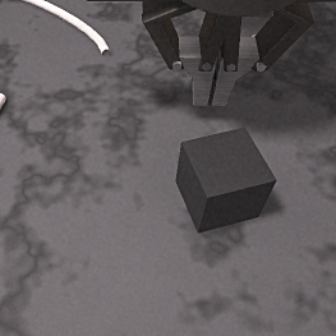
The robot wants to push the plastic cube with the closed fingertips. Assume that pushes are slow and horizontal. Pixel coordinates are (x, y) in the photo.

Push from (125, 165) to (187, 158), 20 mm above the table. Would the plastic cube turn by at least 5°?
Yes
